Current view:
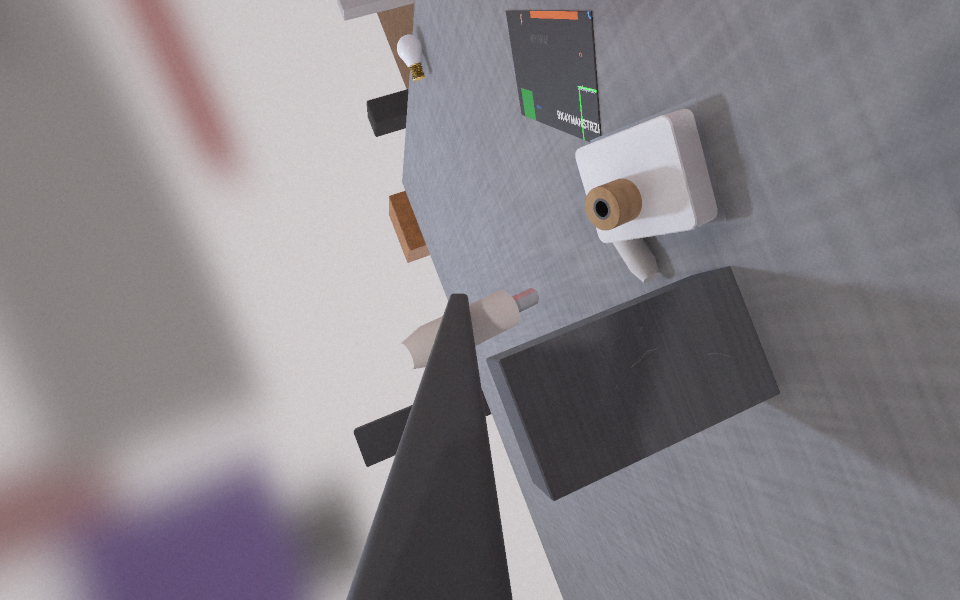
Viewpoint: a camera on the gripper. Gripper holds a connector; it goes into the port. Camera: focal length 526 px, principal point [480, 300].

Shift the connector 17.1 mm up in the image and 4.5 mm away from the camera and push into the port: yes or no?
Yes. It's already straight, so go ahead.
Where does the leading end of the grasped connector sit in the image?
[534, 295]
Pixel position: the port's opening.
[601, 209]
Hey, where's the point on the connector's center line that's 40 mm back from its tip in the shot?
[424, 347]
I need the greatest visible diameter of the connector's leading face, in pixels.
12 px
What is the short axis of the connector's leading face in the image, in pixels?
7 px
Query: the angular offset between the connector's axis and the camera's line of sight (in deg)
55°
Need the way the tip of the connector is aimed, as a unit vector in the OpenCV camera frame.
[0.80, -0.36, 0.48]
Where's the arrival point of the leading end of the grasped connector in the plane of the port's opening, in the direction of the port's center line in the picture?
[629, 249]
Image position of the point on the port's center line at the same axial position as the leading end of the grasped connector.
[505, 248]
